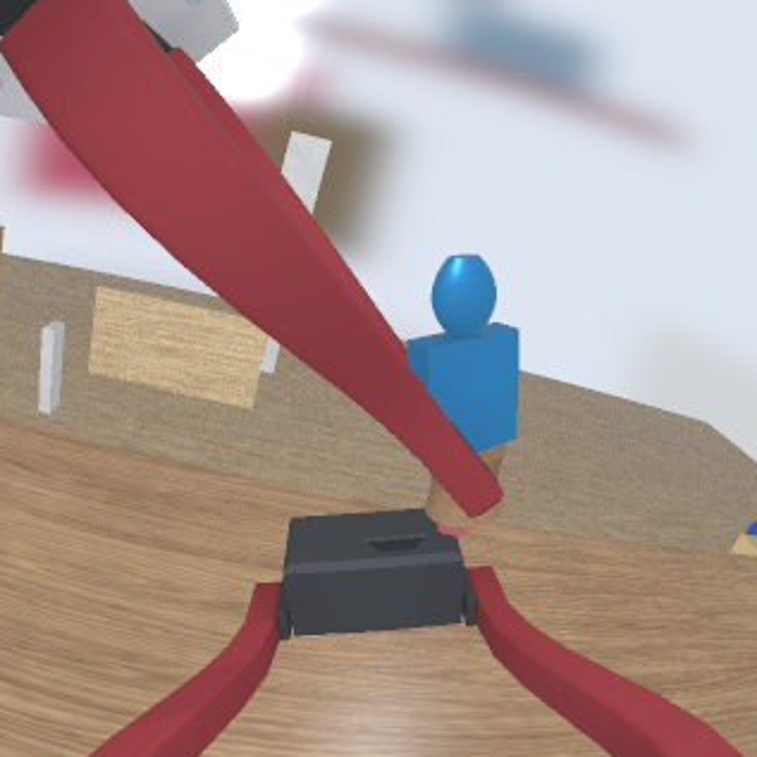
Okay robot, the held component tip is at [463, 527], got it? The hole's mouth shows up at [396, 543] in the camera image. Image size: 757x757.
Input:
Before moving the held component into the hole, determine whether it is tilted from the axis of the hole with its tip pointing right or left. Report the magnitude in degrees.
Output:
0°
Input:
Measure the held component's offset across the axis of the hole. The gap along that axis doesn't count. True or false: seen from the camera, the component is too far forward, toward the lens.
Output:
True
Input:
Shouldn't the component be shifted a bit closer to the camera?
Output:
No
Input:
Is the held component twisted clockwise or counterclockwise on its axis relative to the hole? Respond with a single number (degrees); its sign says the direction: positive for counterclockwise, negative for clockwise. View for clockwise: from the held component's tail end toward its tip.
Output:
26
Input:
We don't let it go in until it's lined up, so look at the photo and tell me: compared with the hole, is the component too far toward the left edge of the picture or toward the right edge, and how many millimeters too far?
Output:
Toward the right edge, 15.2 mm
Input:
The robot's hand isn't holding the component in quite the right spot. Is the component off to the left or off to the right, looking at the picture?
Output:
It's off to the right.
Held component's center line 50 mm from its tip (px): [464, 302]
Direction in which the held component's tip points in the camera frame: [0.06, 0.93, 0.37]
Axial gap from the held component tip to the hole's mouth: 5.4 mm
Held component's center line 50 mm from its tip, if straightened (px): [464, 302]
